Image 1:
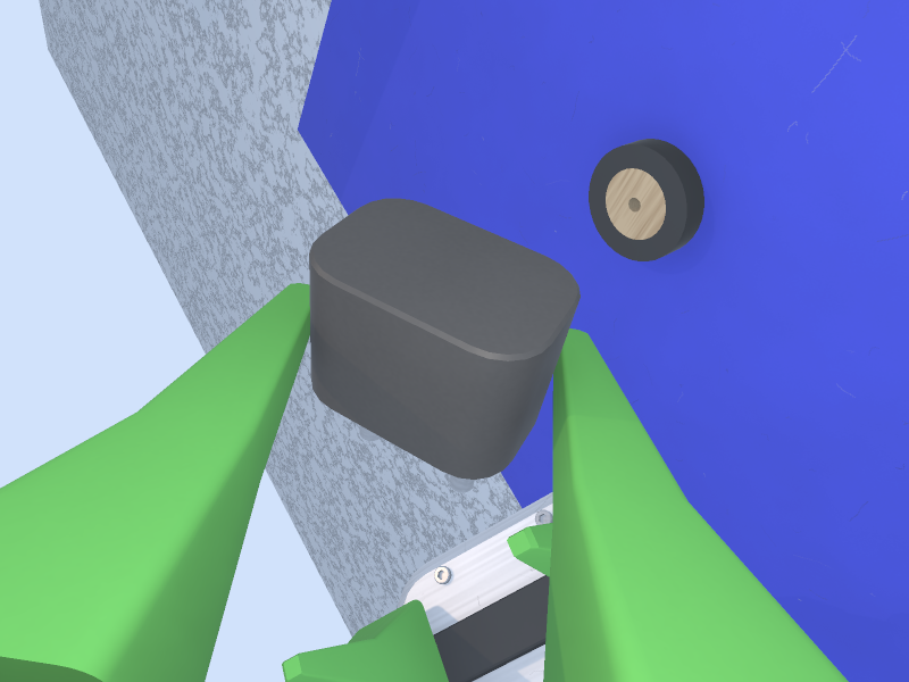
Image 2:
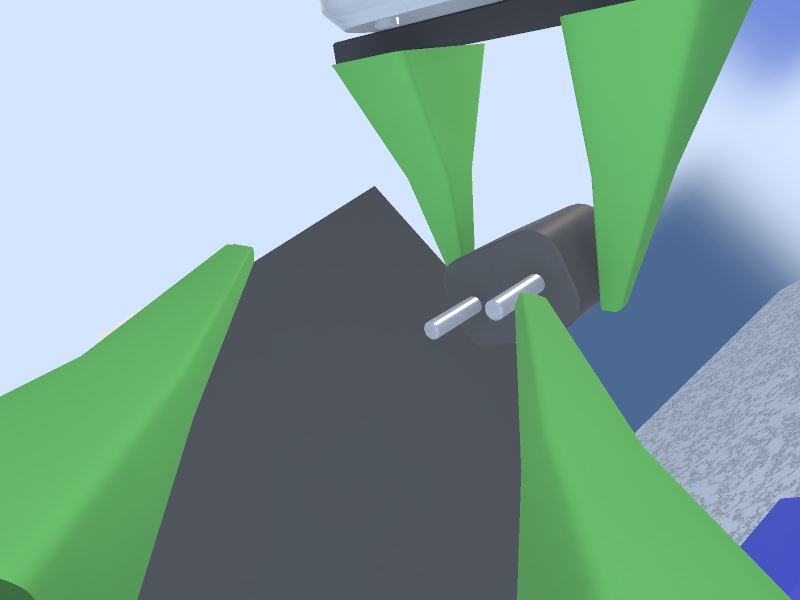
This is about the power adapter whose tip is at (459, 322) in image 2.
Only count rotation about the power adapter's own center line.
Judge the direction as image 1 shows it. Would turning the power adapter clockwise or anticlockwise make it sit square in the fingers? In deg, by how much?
24° anticlockwise
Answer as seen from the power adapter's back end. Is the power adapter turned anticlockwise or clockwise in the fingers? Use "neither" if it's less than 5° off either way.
Clockwise
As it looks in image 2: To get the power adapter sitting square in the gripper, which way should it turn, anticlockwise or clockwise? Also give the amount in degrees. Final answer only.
24° clockwise
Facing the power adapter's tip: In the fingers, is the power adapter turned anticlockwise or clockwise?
Anticlockwise
